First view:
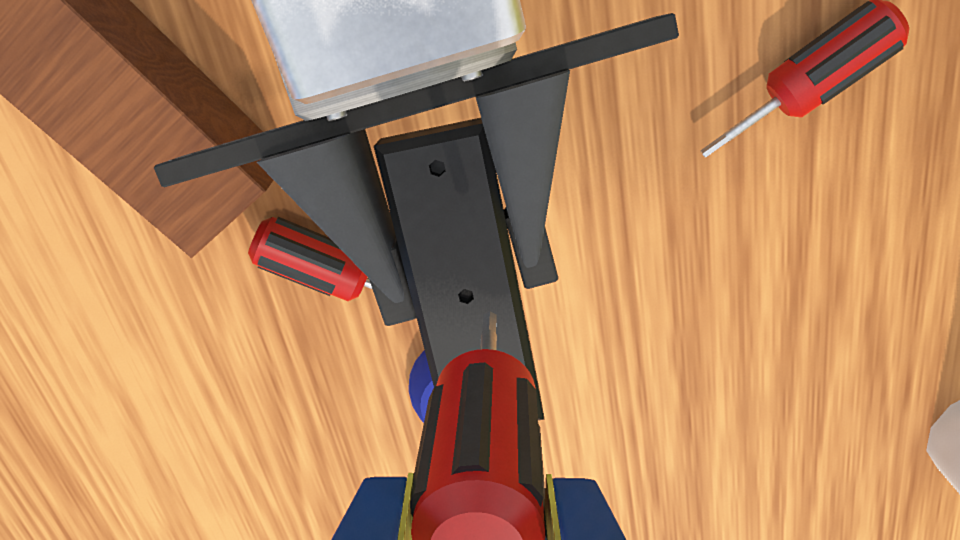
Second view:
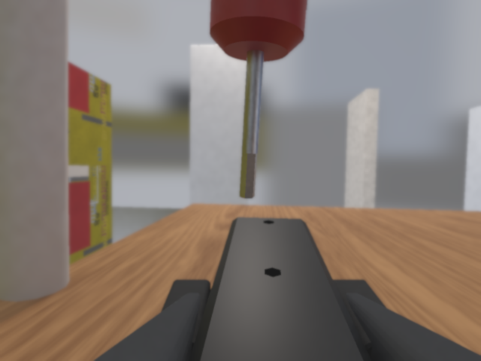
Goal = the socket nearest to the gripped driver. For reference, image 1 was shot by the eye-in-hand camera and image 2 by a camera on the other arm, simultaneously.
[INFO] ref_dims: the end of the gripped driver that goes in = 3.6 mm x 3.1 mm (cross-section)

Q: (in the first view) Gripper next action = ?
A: Swing the gripped driver's back end 2° to the right and 3° nearer to the camera, pivoting on its leading end. Twist it 12° anticlockwise, as seen from its back end. Move the gripped driver 6.1 mm to the left and 1.6 mm further from the camera. Then slide it straight in.
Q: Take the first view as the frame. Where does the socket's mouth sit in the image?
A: (466, 296)
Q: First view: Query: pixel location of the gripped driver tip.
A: (490, 317)
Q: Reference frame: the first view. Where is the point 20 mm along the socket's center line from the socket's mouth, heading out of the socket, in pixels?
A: (464, 326)
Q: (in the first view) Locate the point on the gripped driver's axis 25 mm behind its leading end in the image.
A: (487, 370)
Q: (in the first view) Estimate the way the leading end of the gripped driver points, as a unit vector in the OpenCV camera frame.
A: [0.04, -0.37, 0.93]
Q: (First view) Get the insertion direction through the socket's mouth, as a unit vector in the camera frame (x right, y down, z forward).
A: [0.00, -0.32, 0.95]
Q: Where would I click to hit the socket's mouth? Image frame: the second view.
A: (272, 272)
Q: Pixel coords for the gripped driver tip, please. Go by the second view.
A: (246, 197)
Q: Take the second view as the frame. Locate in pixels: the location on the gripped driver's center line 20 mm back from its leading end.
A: (252, 106)
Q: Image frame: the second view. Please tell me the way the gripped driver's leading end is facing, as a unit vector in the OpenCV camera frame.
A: [-0.06, 0.99, 0.15]
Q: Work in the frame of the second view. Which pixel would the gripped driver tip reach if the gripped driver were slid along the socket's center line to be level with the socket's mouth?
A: (246, 271)
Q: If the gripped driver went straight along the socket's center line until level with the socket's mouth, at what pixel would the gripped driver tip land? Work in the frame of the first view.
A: (488, 291)
